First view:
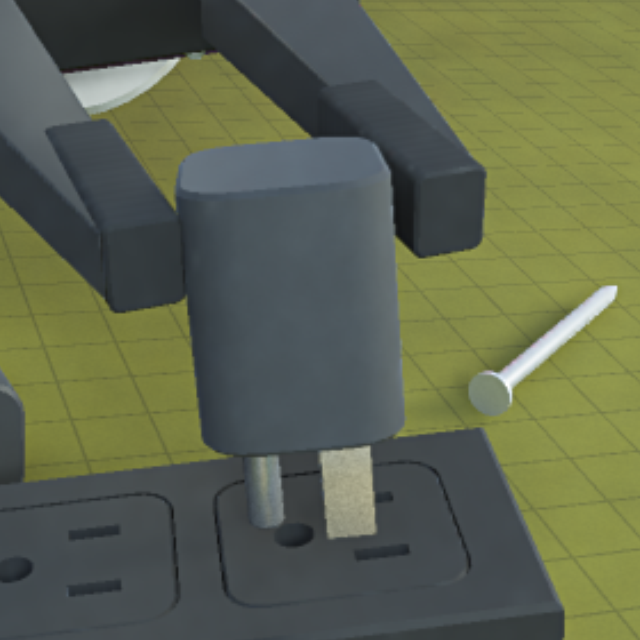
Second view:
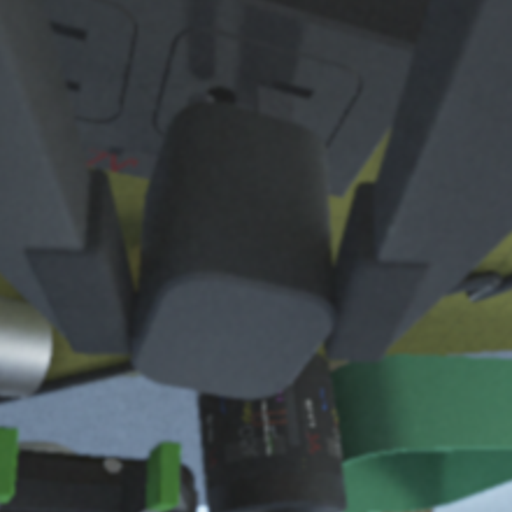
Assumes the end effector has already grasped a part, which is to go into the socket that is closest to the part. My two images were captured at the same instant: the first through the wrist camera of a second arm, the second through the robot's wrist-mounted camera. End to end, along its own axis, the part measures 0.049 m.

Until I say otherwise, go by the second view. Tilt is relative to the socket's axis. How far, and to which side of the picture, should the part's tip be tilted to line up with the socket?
2.5° to the right

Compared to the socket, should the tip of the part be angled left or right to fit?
Right.

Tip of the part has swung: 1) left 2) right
1

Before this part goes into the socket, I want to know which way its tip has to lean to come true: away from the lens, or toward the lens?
Toward the lens

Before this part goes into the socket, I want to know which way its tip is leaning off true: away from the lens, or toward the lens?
Away from the lens

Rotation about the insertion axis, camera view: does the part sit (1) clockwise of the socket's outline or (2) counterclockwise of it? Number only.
1

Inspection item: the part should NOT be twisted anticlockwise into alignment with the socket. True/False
False

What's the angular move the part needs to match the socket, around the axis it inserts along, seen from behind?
3.5 degrees counterclockwise

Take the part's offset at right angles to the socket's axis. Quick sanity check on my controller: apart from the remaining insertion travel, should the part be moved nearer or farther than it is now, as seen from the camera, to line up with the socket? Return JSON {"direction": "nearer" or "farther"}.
{"direction": "farther"}

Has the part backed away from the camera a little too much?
No

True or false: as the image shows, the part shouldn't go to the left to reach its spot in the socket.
True
